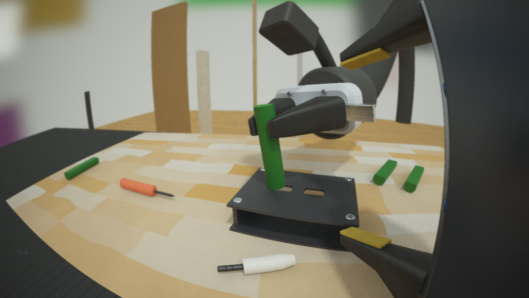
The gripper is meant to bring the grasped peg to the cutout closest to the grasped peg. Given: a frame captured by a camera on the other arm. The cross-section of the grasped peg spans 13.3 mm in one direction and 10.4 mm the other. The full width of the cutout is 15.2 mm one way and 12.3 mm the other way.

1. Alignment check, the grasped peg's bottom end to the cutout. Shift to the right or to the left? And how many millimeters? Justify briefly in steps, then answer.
Tip at [276, 185], cutout at [282, 187]
Gap along the axis ≈ 1.2 mm
Pushed straight in, it lands at [276, 186]
Its miss has a component of 6.1 px to the left
Scale that way ≈ 1.38 px/mm
Offset = 6.1 / 1.38 = 4.4 mm
Final answer: Right, 4.4 mm
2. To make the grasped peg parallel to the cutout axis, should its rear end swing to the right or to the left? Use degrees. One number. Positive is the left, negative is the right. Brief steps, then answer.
Tip at [276, 185]
50 mm back along its center line: [265, 117]
If it were straight, that would be at [277, 116]
The difference has a component of 11.9 px to the left
At about 1.54 px/mm, that's 11.9 / 1.54 = 7.7 mm
Its rear end leans asin(7.7 / 50) = 9° that way, so its tip points to the right
Final answer: -9
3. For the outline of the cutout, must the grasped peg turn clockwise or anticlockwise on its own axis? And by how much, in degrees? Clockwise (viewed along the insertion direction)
Anticlockwise, 26°
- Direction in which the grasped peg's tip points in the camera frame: [0.16, 0.94, 0.31]
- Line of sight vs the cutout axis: 62°
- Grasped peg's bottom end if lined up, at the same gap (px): [282, 186]
